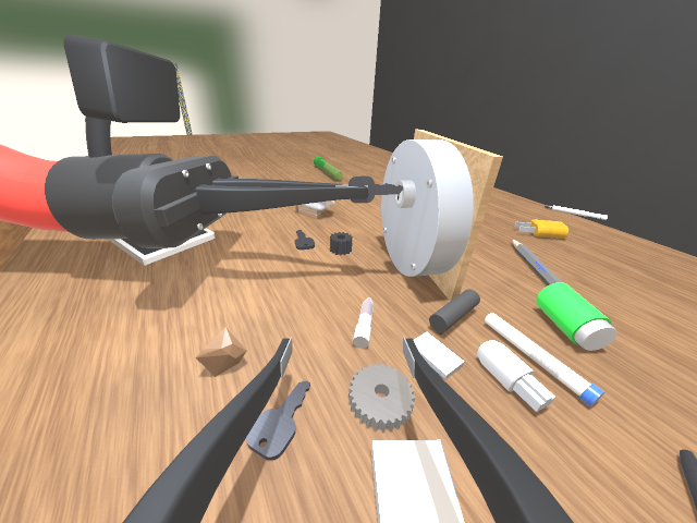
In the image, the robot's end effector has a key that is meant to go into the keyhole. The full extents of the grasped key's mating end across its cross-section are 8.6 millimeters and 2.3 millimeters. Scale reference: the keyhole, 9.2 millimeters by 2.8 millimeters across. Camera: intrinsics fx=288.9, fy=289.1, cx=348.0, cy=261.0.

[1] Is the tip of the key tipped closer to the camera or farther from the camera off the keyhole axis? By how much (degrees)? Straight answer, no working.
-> 15 degrees closer
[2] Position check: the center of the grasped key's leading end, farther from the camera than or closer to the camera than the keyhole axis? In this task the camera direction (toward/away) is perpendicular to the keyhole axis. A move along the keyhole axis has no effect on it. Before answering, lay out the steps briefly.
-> Tip at (402, 188), keyhole at (398, 194)
Gap along the axis ≈ 0.4 mm
Pushed straight in, it lands at (403, 188)
Its miss has a component of 4.6 px closer to the camera
Scale that way ≈ 0.53 px/mm
Offset = 4.6 / 0.53 = 8.7 mm
Answer: closer
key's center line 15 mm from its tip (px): (383, 189)
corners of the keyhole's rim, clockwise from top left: (398, 188), (400, 189), (398, 200), (397, 199)
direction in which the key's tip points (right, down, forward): [1.00, -0.03, -0.04]
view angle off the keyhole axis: 67 degrees
